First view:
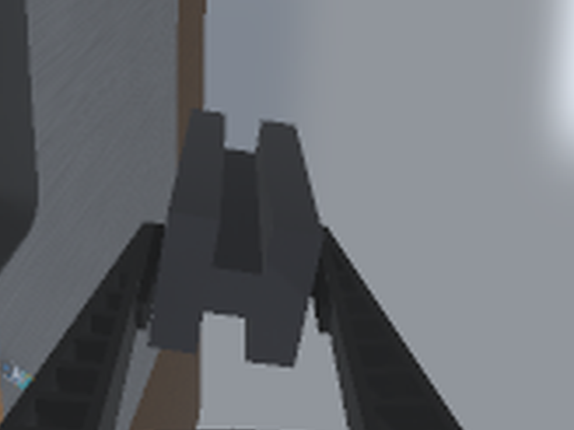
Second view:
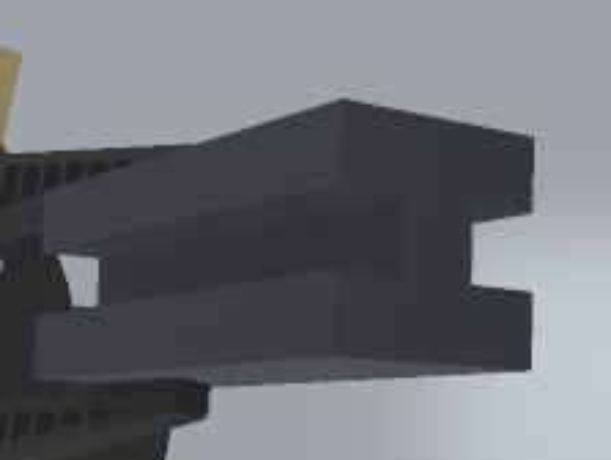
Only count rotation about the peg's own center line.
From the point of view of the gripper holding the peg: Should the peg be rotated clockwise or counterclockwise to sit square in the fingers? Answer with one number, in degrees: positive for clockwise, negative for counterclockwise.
-9
